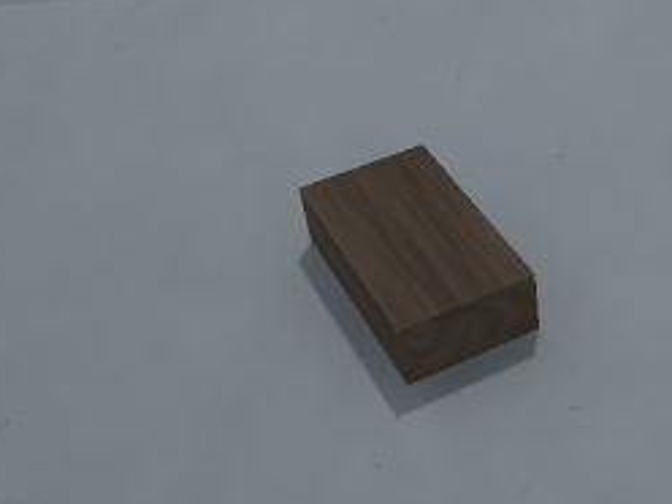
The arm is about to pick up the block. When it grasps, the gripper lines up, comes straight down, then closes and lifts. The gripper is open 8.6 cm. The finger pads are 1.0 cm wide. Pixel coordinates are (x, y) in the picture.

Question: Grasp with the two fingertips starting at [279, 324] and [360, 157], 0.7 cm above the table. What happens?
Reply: It slips out as the fingers close.
